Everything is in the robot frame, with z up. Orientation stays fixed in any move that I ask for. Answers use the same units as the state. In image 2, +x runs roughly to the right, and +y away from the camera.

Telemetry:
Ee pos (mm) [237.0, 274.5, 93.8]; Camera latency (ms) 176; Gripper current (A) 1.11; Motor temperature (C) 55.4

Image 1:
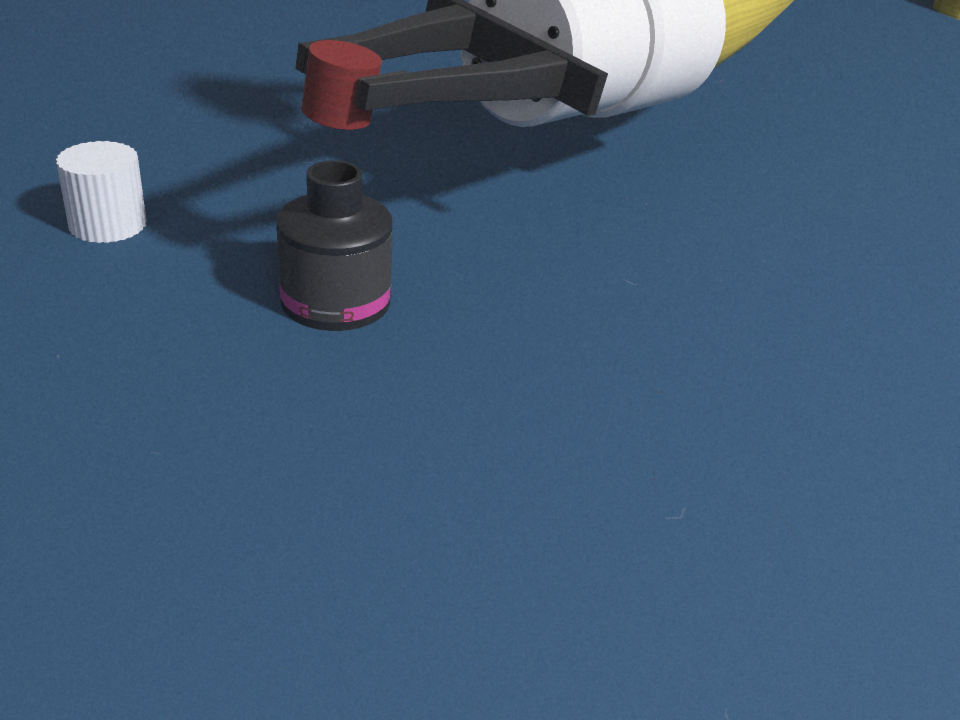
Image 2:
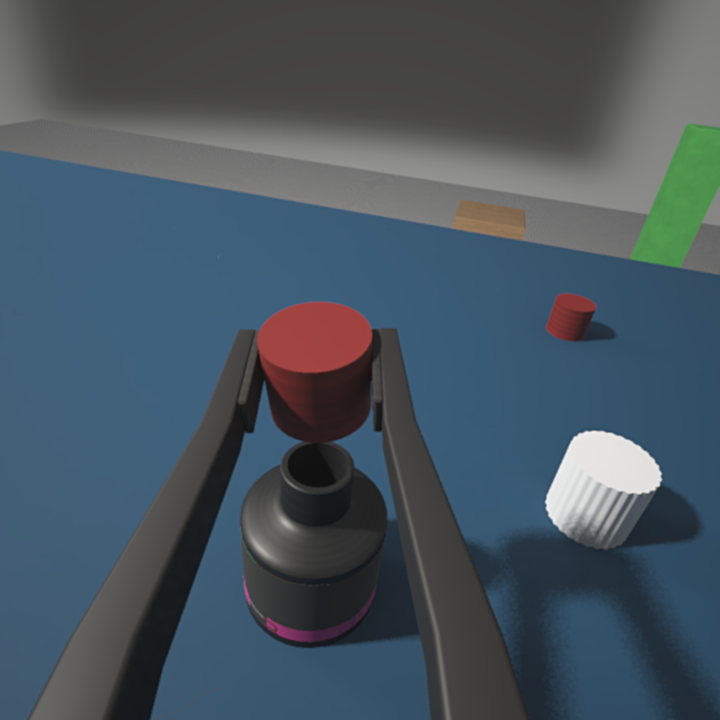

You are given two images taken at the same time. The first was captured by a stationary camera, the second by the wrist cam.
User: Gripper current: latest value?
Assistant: 1.11 A
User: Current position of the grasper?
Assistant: [237.0, 274.5, 93.8]
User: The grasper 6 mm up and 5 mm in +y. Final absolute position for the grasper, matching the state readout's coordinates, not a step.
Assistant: [237.0, 279.5, 99.8]
